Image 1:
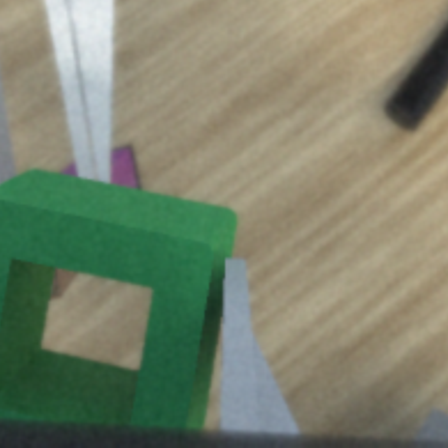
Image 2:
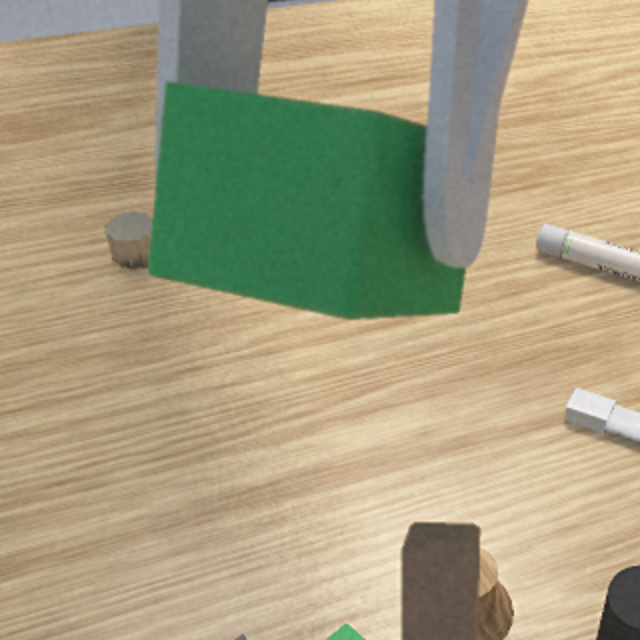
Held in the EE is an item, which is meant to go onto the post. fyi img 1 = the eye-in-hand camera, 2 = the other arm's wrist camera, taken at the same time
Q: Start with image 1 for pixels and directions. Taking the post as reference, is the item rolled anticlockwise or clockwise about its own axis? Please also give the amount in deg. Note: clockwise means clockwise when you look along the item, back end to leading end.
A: clockwise, 22°

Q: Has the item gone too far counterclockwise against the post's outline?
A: No

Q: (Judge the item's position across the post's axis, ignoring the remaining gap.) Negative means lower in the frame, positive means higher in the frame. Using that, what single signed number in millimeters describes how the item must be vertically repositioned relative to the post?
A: -2.2 mm

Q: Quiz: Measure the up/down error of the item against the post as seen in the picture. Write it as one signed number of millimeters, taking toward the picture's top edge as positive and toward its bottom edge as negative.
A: +2.2 mm

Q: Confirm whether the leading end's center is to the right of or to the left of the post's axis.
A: right

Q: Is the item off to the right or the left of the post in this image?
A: The right

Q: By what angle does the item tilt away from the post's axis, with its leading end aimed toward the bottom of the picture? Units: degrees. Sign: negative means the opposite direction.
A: -2

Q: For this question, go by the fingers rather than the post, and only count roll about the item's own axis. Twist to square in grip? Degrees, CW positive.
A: -8°

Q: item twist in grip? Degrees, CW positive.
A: +8°
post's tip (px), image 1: (24, 274)
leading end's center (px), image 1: (113, 297)
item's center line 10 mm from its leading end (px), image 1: (90, 323)
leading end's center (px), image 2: (312, 295)
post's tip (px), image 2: (442, 531)
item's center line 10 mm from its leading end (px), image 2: (324, 197)
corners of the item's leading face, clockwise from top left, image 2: (141, 274), (284, 276), (462, 314), (349, 320)
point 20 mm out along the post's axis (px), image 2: (445, 345)
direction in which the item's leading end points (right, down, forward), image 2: [-0.16, 0.97, 0.19]
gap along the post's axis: 0.0247 m
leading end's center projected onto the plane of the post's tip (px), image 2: (314, 525)
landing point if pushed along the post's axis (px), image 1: (131, 256)
